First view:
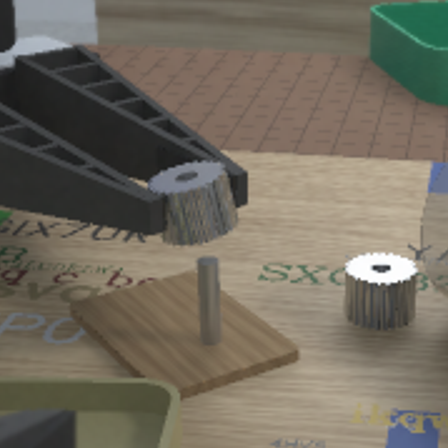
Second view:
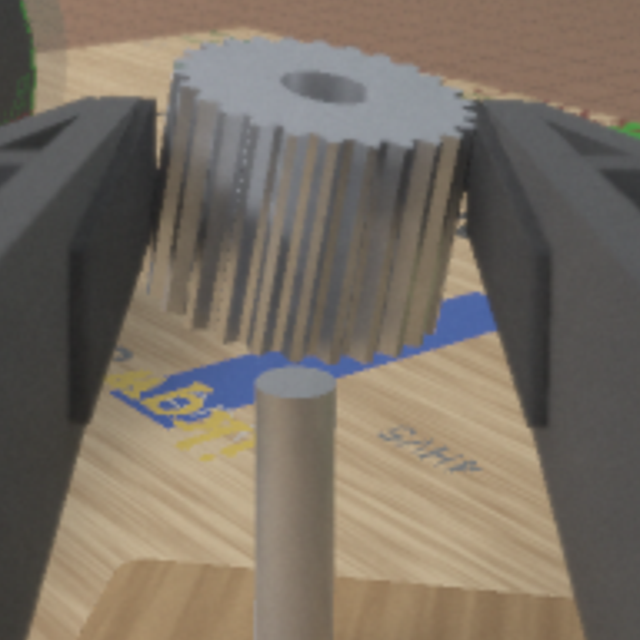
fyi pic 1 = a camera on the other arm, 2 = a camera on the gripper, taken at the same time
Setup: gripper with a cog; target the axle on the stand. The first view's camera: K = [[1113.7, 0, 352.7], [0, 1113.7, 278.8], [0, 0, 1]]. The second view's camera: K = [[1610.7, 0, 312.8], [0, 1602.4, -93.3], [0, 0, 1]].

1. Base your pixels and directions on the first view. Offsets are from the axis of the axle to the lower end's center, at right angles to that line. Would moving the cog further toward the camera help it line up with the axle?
Yes
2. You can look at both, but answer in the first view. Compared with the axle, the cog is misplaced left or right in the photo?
Left
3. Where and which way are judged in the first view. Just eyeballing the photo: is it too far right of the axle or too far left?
It's too far left.
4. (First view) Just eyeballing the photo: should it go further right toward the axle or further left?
It should go further right.
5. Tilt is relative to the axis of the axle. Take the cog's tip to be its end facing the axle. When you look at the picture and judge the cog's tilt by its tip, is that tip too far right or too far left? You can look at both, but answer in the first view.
The tip is too far right.
